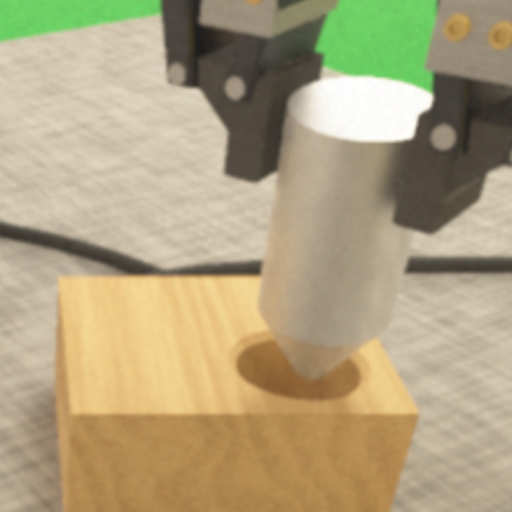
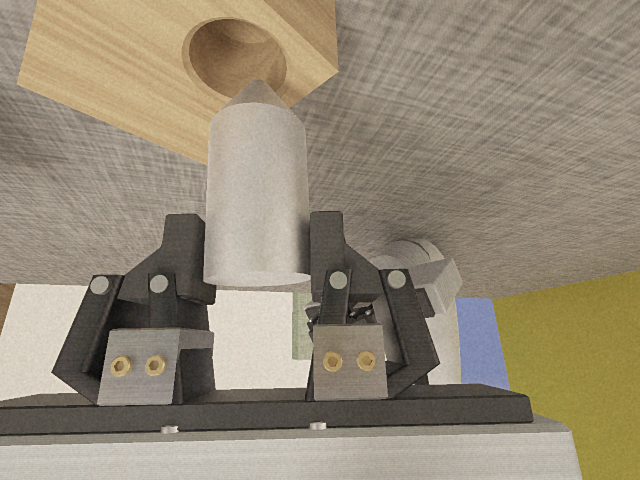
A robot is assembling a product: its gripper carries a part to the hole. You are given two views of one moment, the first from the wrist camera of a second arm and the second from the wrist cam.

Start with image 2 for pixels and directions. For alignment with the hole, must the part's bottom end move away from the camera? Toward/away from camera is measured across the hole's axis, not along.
No

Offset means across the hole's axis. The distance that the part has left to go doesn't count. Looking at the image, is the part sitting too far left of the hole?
No

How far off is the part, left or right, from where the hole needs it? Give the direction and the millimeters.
7 mm right

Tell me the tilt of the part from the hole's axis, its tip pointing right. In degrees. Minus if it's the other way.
-3

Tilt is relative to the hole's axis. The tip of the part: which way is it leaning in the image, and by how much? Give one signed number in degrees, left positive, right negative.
3°

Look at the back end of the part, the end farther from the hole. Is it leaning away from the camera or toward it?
Away

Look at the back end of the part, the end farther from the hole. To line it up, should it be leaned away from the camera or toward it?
Toward it
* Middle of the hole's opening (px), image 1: [299, 363]
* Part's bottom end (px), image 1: [310, 371]
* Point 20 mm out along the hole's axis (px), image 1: [313, 293]
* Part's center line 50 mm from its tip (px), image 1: [348, 188]
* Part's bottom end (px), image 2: [258, 86]
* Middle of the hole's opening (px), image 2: [239, 69]
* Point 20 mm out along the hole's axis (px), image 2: [235, 118]
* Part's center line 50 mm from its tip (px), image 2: [259, 222]
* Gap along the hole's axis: 2 mm
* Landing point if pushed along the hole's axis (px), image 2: [258, 81]
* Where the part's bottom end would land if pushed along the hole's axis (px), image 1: [308, 378]
